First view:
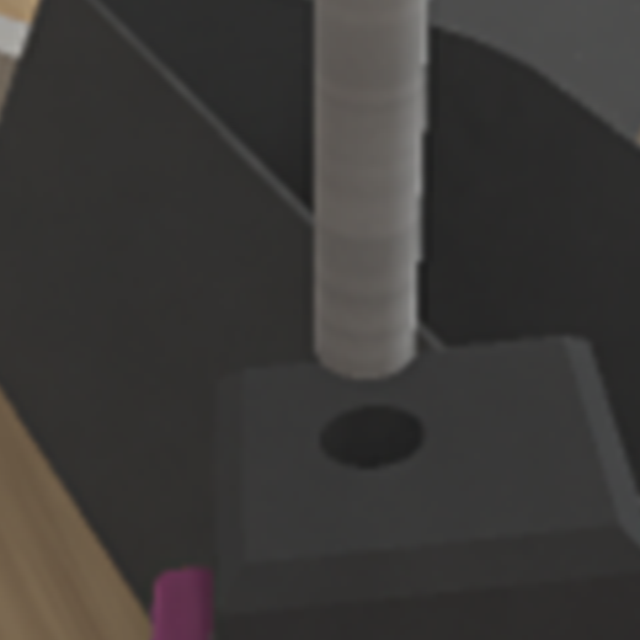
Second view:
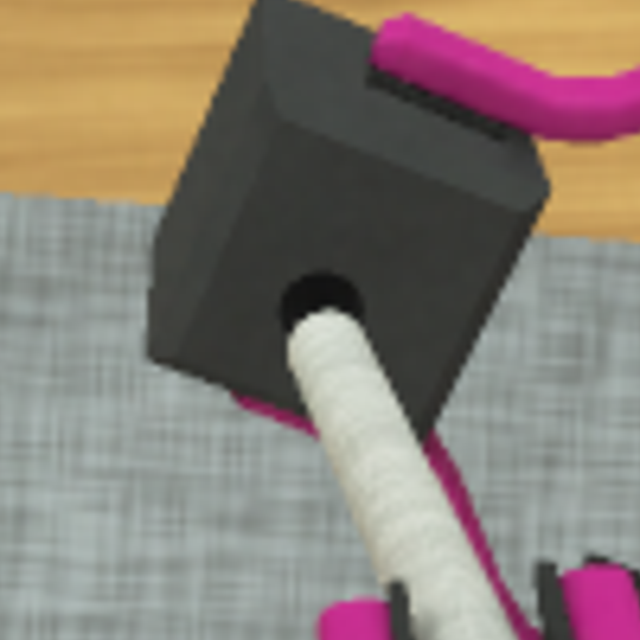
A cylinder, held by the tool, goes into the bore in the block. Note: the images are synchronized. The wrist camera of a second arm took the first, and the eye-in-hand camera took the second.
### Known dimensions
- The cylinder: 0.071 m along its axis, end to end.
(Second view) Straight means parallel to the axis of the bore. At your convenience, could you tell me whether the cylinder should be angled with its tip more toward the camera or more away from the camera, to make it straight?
Toward
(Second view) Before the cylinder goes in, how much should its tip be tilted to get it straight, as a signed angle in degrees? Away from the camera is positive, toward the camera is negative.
-1.7°
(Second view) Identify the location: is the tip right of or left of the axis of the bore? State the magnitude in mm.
right, 0.1 mm
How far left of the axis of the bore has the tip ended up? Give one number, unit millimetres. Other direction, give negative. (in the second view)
-0.1
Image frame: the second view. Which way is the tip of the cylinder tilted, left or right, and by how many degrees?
Left, 8.0 degrees
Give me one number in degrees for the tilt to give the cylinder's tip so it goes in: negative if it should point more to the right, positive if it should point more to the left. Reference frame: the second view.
-8.0°
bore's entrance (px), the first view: [372, 436]
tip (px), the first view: [364, 350]
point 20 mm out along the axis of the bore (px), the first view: [348, 204]
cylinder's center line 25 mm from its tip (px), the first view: [369, 51]
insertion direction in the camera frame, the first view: [0.10, 0.85, 0.51]
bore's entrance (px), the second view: [321, 311]
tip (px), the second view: [325, 346]
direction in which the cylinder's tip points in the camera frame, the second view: [-0.17, -0.39, 0.91]
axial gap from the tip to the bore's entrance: 7.8 mm
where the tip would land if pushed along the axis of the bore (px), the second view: [322, 310]
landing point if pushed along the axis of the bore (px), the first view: [373, 436]
